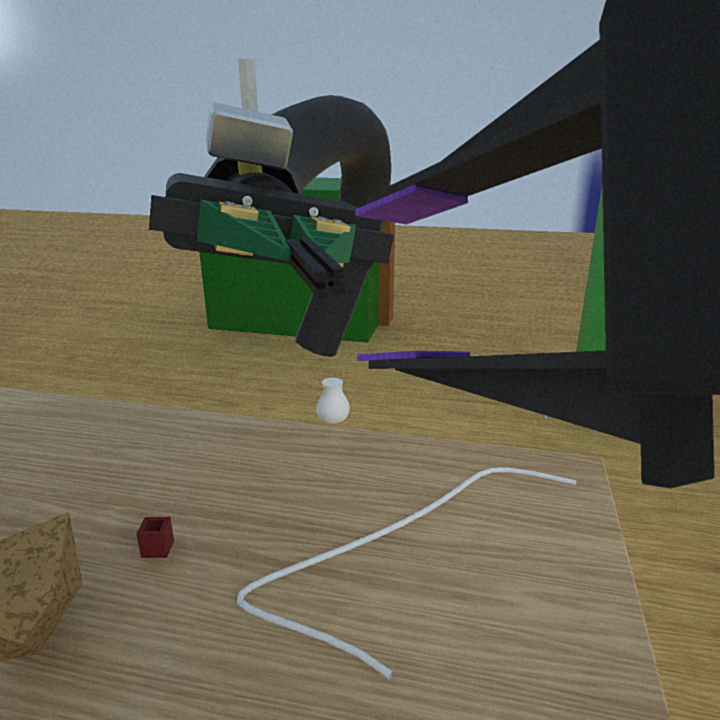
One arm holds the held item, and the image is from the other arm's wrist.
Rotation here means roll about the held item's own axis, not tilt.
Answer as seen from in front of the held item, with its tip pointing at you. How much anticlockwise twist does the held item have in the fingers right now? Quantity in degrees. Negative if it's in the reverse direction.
17

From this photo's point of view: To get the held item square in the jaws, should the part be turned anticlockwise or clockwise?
clockwise

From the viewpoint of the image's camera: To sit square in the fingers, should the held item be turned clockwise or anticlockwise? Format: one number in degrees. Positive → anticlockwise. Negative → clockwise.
-17
